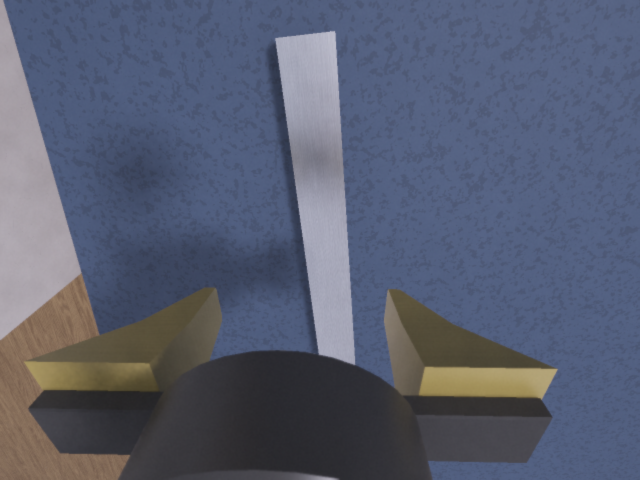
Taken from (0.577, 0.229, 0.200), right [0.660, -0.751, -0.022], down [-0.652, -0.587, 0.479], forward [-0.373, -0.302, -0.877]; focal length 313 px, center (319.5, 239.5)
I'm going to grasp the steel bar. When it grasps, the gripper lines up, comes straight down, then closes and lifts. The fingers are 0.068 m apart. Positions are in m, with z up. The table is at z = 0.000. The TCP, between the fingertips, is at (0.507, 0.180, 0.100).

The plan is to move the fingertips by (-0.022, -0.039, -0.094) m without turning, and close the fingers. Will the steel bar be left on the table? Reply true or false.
false

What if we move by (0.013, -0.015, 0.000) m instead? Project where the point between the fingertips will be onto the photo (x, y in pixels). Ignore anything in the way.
(349, 305)

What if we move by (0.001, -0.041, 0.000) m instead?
(373, 351)

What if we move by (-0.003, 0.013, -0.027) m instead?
(280, 255)

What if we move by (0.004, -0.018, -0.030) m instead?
(338, 279)

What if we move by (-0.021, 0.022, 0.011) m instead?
(221, 324)

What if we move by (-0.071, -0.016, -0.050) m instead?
(255, 328)

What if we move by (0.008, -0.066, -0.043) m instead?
(403, 306)

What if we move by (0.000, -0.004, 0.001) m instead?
(309, 311)
